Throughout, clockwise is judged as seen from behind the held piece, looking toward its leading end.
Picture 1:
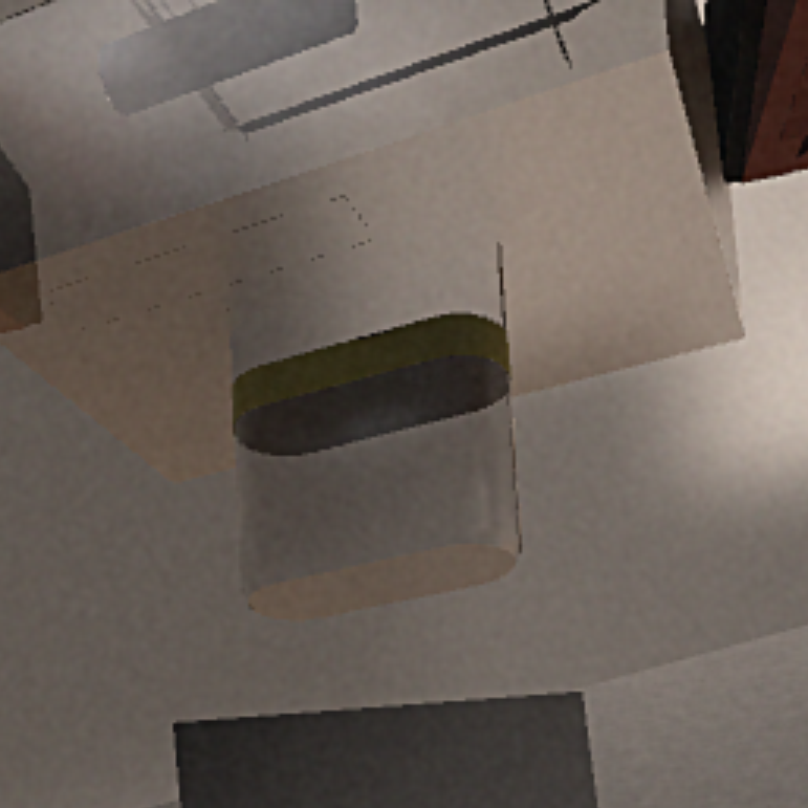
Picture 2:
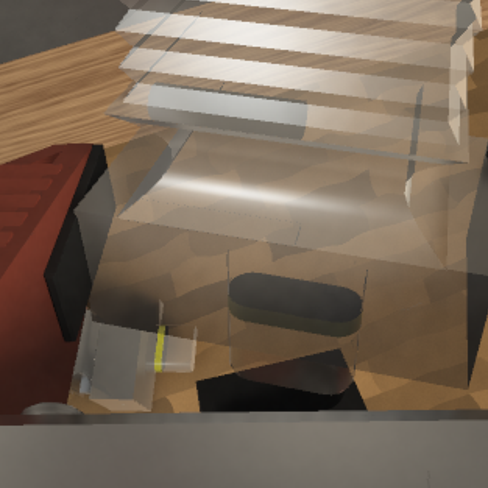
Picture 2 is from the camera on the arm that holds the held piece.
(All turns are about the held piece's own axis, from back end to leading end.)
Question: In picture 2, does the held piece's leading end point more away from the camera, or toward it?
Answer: Away
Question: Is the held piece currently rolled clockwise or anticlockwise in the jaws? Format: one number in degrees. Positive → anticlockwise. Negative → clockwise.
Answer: -12
